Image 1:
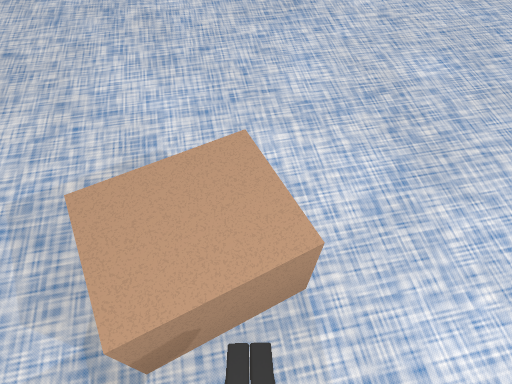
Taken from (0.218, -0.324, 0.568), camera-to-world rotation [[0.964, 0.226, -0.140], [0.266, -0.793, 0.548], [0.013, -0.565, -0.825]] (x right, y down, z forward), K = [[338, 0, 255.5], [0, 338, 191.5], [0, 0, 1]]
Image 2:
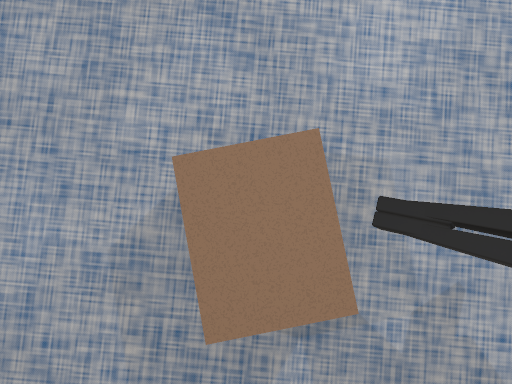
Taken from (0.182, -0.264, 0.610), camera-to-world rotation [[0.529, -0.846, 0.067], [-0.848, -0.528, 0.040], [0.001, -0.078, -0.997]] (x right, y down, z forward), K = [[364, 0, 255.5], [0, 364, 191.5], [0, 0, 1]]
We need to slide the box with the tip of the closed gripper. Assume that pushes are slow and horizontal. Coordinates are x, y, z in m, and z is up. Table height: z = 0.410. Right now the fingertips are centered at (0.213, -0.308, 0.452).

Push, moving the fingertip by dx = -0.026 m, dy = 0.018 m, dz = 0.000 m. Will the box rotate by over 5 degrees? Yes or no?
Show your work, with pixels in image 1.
The push goes from (249, 358) to (193, 281).
In image 1, it goes mostly up.
The center of mass is at (197, 247). Projected to the push's height, it's at (192, 227).
The push's line passes left of the center of mass.
Pushing up, left of the center of mass, turns it clockwise.
Answer: Yes

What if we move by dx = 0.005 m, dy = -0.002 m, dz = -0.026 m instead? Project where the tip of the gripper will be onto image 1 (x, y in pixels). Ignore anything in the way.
(259, 380)

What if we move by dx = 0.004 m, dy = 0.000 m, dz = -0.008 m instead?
(260, 365)

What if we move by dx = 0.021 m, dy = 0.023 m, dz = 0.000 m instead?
(327, 305)
